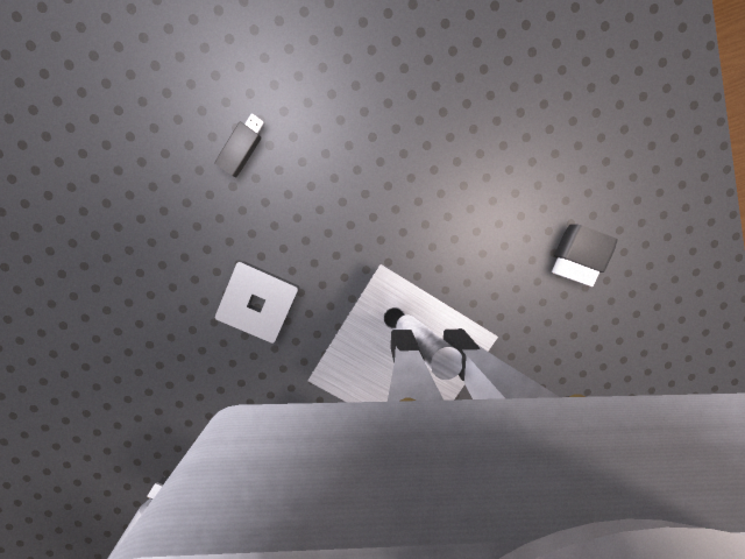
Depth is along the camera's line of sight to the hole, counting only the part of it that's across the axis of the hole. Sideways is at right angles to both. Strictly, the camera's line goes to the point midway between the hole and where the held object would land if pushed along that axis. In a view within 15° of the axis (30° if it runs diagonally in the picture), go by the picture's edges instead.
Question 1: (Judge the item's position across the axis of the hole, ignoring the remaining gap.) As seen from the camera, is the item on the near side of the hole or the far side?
far
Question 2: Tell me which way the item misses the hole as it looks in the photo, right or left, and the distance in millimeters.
Right, 4.4 millimeters
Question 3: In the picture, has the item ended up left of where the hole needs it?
No
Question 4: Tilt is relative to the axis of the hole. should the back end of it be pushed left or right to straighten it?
left
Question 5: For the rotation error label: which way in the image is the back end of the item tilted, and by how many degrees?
Right, 7°
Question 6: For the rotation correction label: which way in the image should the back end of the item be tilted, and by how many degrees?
Left, 7°
